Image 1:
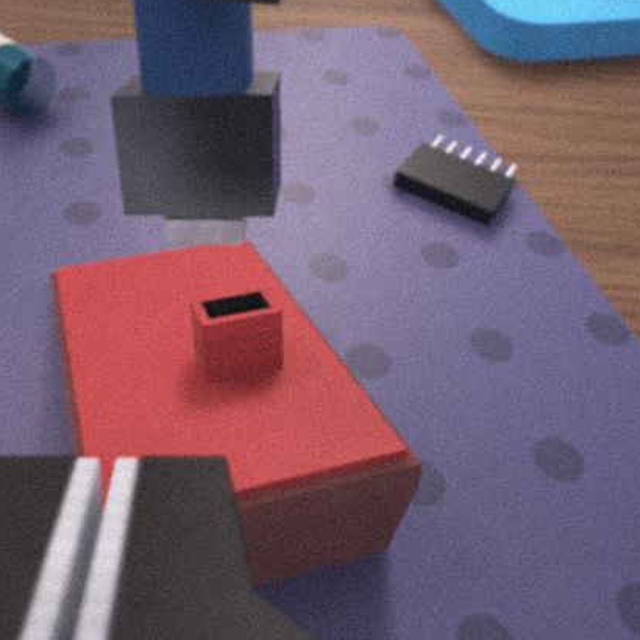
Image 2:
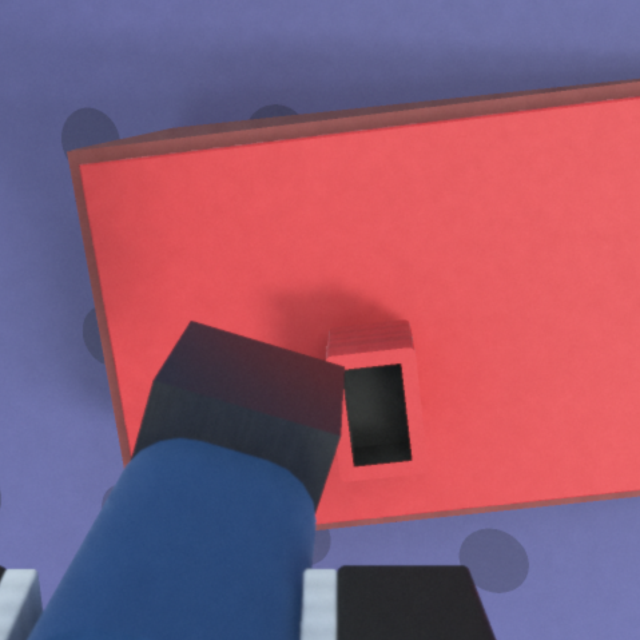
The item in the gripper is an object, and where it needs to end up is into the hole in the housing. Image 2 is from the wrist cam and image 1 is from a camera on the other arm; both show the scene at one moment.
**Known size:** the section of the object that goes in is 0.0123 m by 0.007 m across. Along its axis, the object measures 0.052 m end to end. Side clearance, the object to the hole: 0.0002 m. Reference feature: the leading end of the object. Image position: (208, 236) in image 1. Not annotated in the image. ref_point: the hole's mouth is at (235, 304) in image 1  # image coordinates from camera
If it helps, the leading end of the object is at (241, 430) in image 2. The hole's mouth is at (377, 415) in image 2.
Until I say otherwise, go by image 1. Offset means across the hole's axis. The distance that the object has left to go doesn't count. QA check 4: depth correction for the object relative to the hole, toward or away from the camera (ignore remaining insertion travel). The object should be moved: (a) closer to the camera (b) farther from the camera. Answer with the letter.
b
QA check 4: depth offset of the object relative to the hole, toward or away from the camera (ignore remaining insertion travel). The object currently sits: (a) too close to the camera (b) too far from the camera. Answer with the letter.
a
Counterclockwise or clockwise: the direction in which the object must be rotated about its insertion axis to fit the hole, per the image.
counterclockwise
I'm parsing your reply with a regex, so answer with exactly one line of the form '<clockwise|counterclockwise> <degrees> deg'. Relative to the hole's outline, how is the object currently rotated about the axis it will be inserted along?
clockwise 24 deg
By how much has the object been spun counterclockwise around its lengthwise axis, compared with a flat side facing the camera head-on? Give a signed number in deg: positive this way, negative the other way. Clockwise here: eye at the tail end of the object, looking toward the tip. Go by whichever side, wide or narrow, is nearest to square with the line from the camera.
-11
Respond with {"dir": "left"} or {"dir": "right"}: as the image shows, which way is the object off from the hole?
{"dir": "left"}
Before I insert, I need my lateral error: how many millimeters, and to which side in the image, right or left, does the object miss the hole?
4.2 mm, left
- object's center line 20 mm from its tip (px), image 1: (200, 115)
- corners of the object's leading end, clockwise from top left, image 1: (177, 227), (246, 228), (241, 245), (169, 243)
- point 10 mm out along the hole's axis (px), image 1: (233, 259)
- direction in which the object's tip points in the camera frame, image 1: [0.05, 0.89, 0.46]
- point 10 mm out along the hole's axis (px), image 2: (378, 445)
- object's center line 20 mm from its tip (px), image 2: (215, 516)
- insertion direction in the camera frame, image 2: [0.02, -0.23, 0.97]
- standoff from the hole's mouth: 21.6 mm
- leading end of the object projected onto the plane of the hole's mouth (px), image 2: (261, 368)
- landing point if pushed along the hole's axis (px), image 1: (215, 346)
